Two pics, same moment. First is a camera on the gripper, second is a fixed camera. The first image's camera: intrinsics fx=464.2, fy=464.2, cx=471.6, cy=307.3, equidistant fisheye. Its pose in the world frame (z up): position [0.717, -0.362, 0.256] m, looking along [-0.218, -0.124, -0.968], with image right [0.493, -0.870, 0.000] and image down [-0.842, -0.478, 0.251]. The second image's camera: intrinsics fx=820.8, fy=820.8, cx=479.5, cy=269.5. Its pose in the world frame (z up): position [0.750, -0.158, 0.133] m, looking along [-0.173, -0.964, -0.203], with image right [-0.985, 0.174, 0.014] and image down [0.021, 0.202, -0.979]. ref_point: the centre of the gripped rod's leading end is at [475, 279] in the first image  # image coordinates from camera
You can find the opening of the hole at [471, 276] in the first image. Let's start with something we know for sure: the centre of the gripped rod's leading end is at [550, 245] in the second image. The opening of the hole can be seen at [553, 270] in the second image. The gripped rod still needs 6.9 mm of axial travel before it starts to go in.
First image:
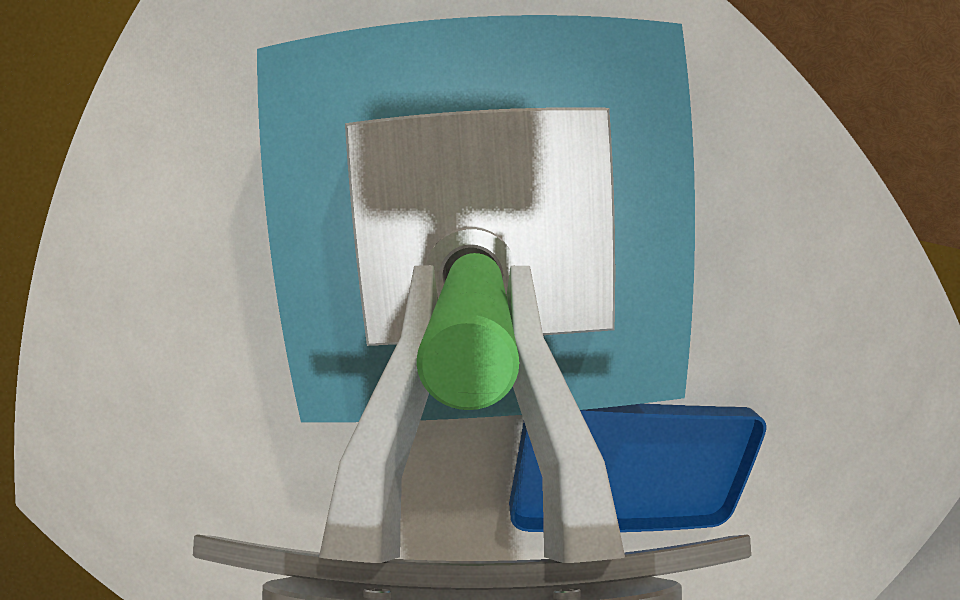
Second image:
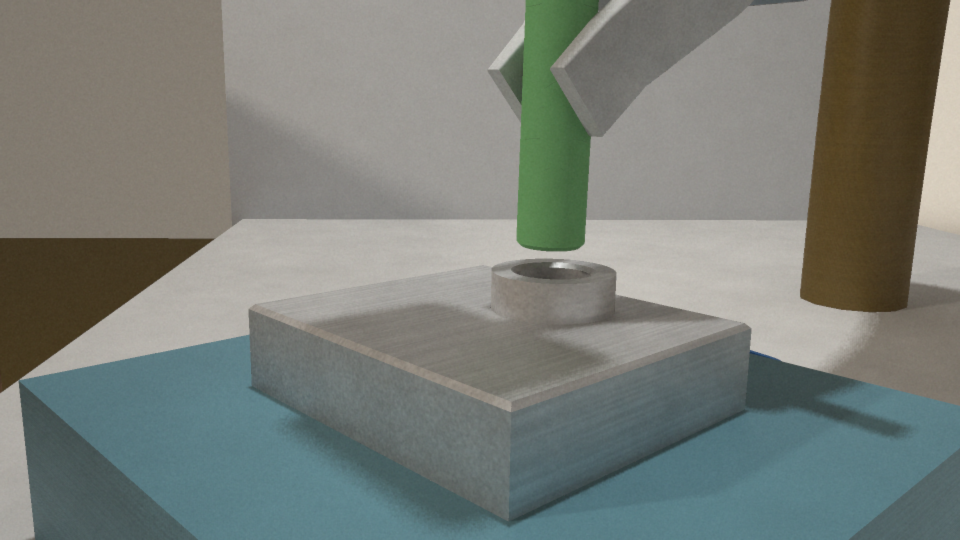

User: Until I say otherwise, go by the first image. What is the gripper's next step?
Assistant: Move the gripped rod 1.4 mm left. Then guide it straight in.
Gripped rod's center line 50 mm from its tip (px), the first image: [471, 317]
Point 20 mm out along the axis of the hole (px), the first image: [470, 287]
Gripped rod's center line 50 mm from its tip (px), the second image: [559, 62]
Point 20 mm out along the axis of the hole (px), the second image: [555, 199]
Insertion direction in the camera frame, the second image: [-0.01, 0.98, 0.20]
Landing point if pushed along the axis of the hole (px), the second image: [549, 269]
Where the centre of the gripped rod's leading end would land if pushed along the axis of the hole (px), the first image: [474, 275]

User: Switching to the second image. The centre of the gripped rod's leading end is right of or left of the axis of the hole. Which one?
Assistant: Left

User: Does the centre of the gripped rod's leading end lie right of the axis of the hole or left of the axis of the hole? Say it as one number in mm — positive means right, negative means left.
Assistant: -1.2
